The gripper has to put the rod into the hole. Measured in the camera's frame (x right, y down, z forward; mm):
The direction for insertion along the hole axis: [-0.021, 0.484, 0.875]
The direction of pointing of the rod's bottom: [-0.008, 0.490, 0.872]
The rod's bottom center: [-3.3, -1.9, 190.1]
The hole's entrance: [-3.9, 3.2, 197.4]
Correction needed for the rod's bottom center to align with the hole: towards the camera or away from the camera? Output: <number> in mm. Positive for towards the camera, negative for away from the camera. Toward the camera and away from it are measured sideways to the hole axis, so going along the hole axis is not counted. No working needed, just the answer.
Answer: 0.9

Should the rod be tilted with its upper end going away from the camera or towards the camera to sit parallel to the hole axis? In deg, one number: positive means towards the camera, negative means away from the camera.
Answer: 0

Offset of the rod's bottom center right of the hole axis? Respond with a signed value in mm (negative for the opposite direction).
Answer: 0.4

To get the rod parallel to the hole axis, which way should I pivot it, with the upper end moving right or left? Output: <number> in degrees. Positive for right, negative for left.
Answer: 1
